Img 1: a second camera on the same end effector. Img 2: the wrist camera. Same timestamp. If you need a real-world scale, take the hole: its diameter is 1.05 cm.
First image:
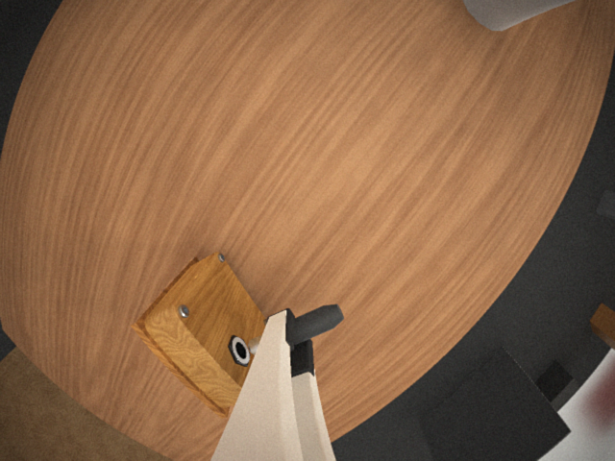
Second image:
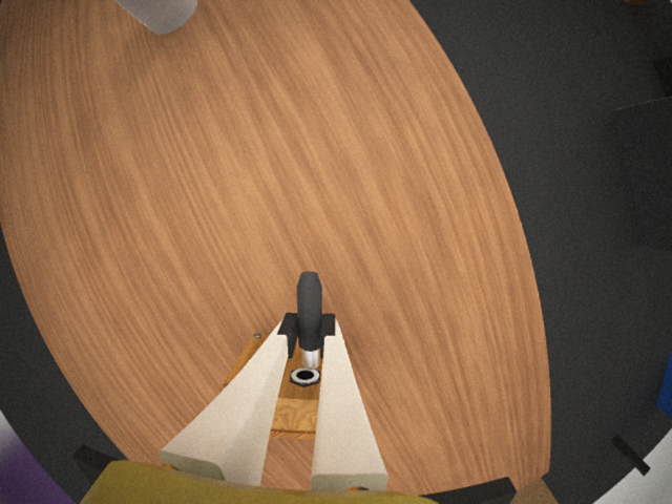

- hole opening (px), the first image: (241, 350)
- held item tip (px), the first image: (251, 348)
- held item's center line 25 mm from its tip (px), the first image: (289, 333)
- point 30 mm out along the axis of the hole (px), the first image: (286, 332)
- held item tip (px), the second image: (311, 365)
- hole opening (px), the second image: (305, 375)
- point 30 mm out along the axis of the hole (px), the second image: (303, 328)
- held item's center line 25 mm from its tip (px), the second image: (310, 327)
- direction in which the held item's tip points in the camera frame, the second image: [-0.01, 0.98, 0.20]
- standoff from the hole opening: 4.7 mm
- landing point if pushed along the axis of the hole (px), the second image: (311, 372)
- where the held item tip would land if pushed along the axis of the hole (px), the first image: (245, 350)
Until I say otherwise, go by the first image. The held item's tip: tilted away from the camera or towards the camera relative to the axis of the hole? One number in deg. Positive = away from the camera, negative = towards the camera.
0.0
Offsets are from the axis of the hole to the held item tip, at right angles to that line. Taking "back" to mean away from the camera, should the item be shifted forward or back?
forward
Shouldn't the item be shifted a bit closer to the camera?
Yes
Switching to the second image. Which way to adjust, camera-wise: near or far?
Near.
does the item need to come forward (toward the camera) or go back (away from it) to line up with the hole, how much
forward, 2.6 mm
